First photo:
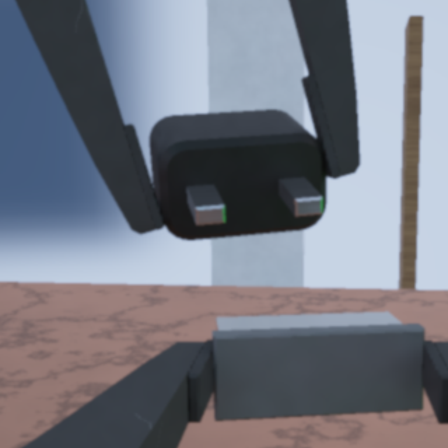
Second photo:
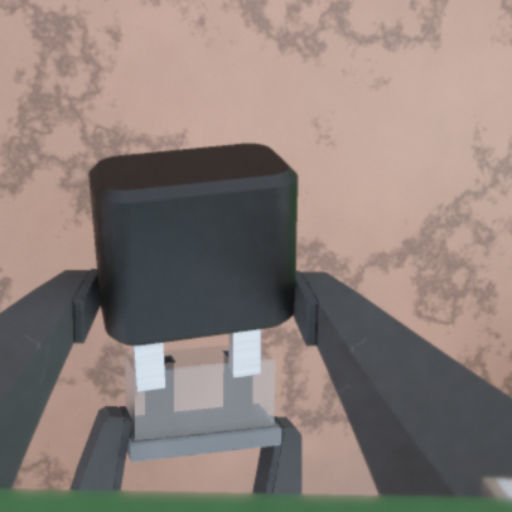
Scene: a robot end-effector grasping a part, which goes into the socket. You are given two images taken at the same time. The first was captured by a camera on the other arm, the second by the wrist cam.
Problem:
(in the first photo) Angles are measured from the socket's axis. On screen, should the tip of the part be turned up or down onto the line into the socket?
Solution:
up

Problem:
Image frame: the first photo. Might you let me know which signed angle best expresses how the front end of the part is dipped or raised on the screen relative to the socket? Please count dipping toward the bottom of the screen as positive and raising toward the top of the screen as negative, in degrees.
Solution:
+12°

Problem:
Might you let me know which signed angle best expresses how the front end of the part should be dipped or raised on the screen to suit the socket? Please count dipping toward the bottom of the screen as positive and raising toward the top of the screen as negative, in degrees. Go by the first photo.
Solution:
-12°

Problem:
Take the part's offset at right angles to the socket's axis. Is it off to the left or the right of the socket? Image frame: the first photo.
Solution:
left

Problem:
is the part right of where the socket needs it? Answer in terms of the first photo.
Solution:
no

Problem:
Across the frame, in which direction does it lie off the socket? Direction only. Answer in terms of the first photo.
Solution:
left

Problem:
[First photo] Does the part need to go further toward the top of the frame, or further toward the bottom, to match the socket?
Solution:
Further toward the bottom

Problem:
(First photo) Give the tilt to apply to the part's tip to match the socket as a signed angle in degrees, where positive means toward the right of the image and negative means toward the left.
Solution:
-5°

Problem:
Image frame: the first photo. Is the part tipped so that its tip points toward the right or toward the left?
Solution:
Its tip points toward the right.
